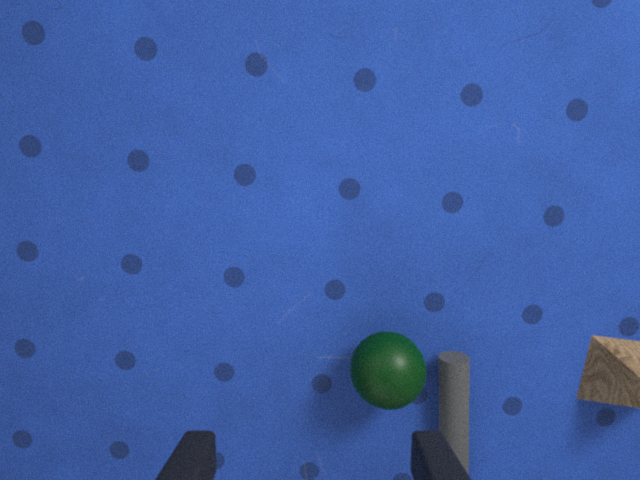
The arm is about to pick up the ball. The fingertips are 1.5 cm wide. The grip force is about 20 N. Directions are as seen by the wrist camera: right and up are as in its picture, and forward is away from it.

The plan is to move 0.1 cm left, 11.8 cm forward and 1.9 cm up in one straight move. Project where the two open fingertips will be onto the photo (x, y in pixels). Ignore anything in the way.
(262, 319) and (365, 320)

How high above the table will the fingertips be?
0.0 cm

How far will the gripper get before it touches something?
About 8.4 cm
